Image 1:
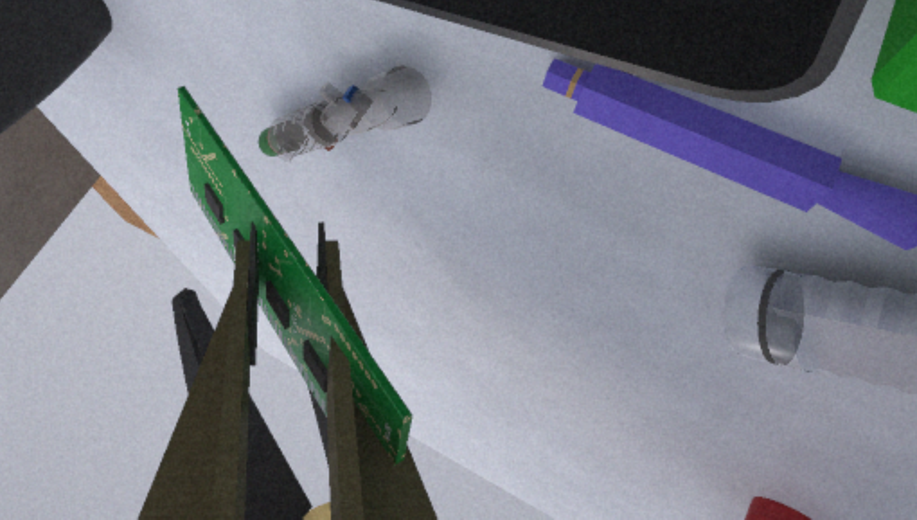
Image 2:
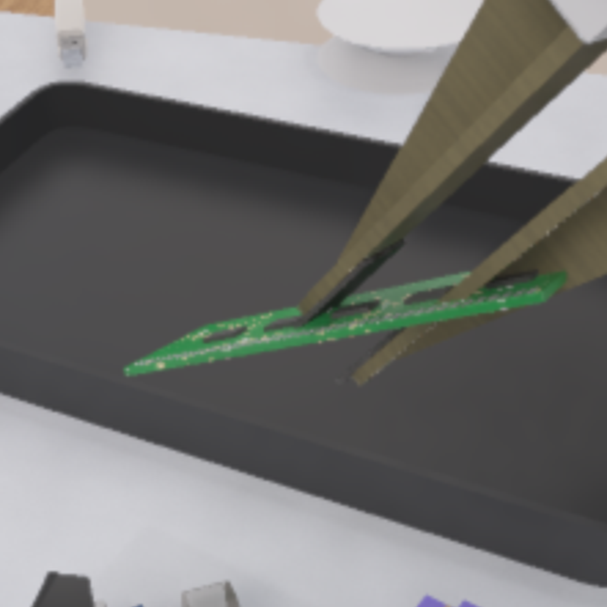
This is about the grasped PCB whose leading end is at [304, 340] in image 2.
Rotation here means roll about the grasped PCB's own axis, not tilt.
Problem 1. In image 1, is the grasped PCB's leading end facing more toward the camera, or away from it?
Away
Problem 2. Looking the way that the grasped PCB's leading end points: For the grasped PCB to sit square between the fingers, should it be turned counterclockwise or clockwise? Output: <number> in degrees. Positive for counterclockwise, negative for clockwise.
-28.7
